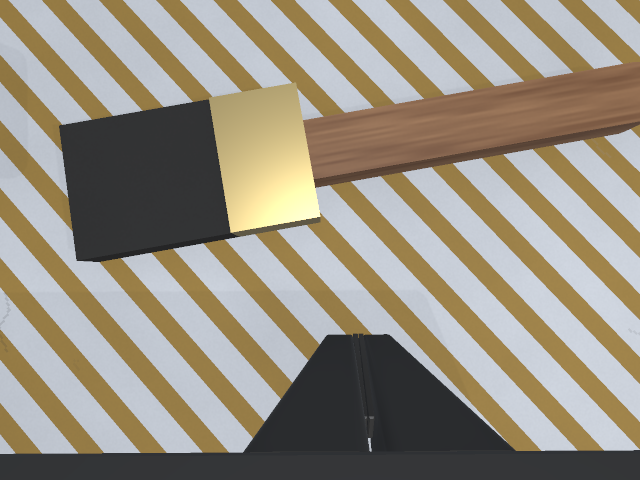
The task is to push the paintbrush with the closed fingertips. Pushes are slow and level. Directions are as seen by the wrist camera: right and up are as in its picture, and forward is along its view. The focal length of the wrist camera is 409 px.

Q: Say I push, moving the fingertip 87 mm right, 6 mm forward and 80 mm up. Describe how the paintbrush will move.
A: It slides, and turns counterclockwise by about 10° (seen from above).
